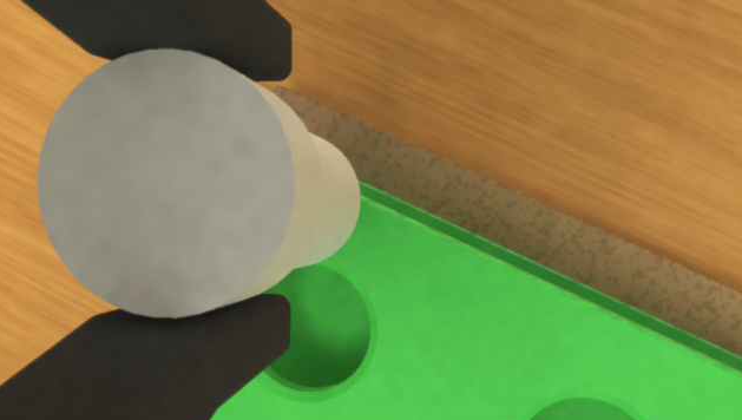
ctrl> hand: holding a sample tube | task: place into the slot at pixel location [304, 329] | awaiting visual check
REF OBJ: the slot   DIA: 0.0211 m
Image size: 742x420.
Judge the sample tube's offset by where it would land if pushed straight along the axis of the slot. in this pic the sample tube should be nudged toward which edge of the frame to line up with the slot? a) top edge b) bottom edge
b
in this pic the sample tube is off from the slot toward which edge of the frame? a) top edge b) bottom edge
a
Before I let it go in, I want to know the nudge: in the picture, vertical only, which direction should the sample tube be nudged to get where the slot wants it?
Down
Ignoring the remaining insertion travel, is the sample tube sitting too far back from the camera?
No.
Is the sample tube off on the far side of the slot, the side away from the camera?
No
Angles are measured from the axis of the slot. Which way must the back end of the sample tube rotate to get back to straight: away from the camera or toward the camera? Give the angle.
Away from the camera, 5°
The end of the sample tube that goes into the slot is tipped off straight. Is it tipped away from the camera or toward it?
away
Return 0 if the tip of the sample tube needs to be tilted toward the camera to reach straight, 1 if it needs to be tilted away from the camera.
0
